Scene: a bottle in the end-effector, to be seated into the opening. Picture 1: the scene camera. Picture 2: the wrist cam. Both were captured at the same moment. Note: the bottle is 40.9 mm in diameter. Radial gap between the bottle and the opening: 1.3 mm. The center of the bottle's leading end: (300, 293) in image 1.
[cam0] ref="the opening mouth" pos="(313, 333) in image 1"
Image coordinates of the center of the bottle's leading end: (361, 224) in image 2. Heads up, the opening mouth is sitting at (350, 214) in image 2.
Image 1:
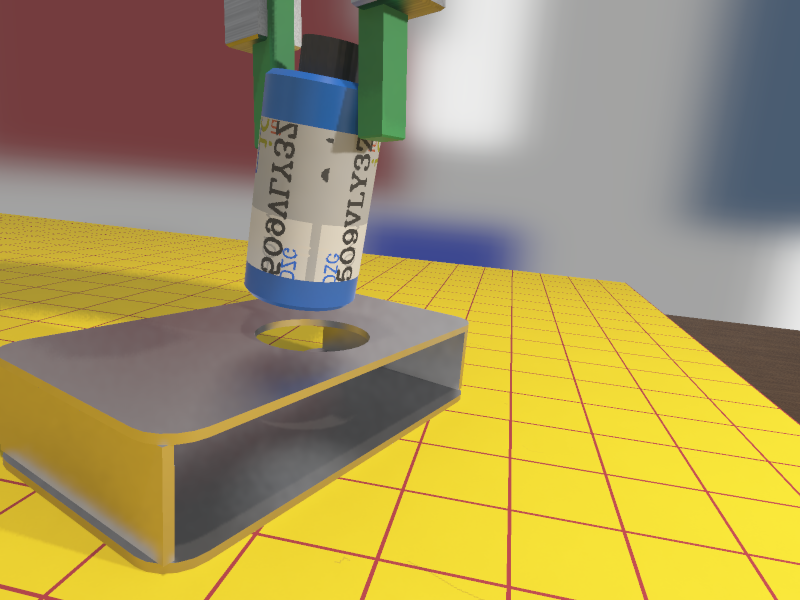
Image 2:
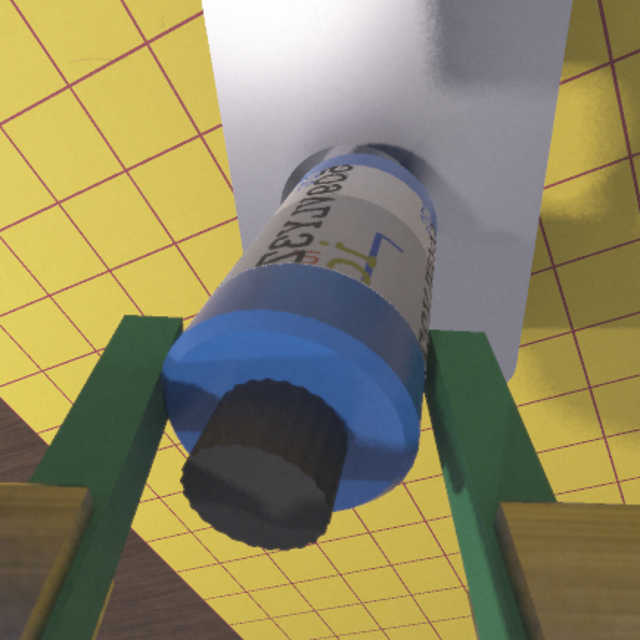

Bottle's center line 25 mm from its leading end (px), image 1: (308, 228)
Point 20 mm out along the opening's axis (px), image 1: (316, 282)
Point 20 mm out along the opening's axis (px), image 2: (346, 244)
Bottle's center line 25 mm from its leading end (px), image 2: (344, 267)
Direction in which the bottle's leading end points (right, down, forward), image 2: [0.21, -0.48, 0.85]
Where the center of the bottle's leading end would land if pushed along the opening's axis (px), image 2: (363, 201)
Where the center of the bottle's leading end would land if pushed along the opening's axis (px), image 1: (298, 333)
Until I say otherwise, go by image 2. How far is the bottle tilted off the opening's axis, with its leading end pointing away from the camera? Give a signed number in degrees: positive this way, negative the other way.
0
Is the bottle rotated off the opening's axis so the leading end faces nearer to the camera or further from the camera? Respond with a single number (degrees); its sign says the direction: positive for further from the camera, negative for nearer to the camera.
0
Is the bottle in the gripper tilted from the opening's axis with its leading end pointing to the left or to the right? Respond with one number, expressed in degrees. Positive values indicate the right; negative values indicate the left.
+8
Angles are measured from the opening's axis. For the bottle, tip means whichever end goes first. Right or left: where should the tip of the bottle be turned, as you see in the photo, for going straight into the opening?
left
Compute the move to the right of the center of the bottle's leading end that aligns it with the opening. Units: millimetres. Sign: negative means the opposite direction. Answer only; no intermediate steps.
-3.5
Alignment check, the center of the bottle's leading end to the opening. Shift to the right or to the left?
Left
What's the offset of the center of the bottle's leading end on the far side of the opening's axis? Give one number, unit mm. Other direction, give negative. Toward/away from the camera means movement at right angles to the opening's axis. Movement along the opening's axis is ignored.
-4.5
